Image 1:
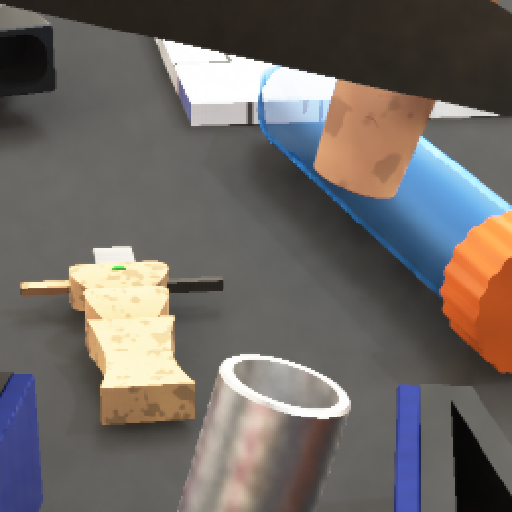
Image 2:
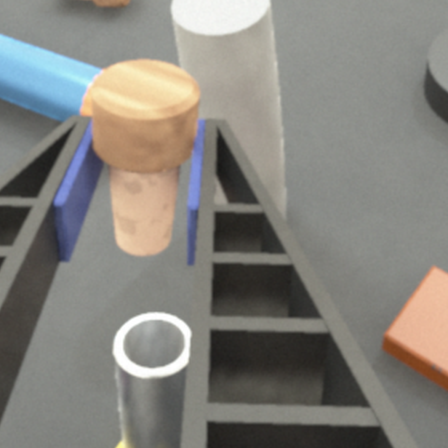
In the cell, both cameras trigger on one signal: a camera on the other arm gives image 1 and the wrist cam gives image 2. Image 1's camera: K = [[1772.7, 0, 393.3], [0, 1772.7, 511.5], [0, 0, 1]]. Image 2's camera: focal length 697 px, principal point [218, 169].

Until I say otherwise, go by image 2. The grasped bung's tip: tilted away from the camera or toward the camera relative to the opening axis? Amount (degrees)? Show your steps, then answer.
If it were straight, the grasped bung would be seen about 49° from end-on
It's seen about 47° from end-on
Its back end leans 49 - 47 = 2° toward the camera, so its tip points away from the camera
So: away, 2°
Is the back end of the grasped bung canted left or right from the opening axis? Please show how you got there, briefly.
Tip at [143, 236]
30 mm back along its center line: [145, 83]
If it were straight, that would be at [135, 80]
The difference has a component of 10.1 px right
At about 6.98 px/mm, that's 10.1 / 6.98 = 1.4 mm
Its back end leans asin(1.4 / 30) = 3° that way, so its tip points left
So: right
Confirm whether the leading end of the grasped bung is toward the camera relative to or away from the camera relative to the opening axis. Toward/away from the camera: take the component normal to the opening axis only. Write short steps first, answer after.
Image 2: tip at [143, 236], opening at [154, 342]
Image 1: tip at [355, 179], opening at [286, 383]
Let g be the gap along the axis, d the offset away from image 2's camera, and s the offset to the right in image 2
s ≈ -1.0 mm
In image 2 it looks 17.6 mm out along the axis: 0.65 g + 0.76 d = 17.6
In image 1 it looks 22.8 mm out along the axis: 0.94 g + 0.32 d - 0.14 s = 22.8
Solving: g = 22.9 mm, d = 3.6 mm
So: away
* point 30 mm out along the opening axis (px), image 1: [367, 120]
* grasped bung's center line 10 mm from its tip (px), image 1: [385, 90]
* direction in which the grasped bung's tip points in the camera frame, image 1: [-0.33, 0.84, 0.43]
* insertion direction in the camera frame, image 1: [-0.30, 0.87, 0.39]
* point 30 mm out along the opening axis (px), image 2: [148, 218]
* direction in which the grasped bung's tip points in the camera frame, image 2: [-0.08, 0.79, 0.61]
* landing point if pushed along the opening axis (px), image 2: [148, 327]
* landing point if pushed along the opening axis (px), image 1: [294, 373]
